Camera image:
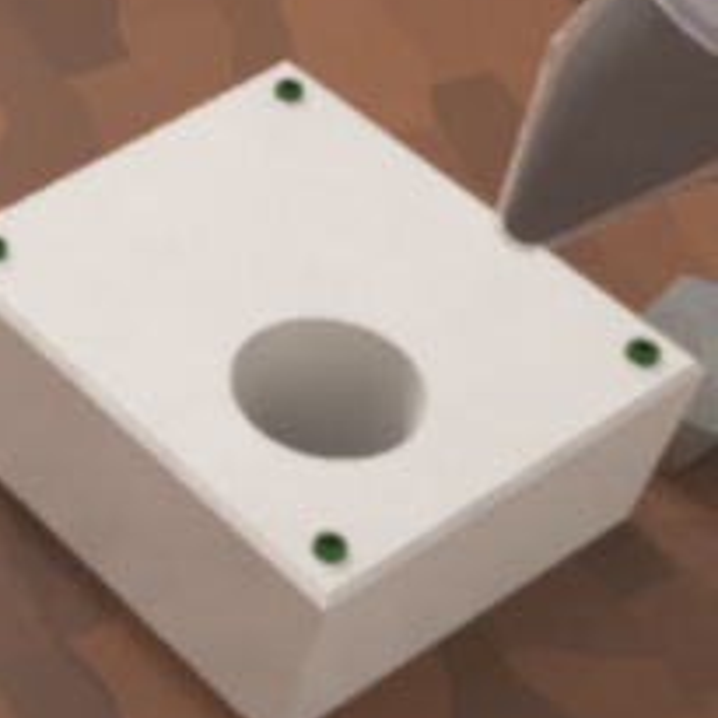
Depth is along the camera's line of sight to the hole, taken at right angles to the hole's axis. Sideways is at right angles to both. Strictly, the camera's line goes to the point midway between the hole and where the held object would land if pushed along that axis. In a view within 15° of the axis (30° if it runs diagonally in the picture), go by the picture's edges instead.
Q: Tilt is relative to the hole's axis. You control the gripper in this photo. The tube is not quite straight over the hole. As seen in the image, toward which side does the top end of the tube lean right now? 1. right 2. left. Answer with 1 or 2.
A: 1

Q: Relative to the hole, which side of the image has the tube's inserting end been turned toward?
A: Left

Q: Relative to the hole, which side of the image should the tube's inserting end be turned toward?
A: Right

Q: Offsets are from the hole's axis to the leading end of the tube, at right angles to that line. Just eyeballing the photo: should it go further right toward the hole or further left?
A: It should go further left.

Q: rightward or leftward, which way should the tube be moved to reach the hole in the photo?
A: leftward

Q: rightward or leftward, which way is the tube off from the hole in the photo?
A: rightward

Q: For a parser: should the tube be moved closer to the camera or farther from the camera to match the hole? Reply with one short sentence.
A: It should be moved farther from the camera.
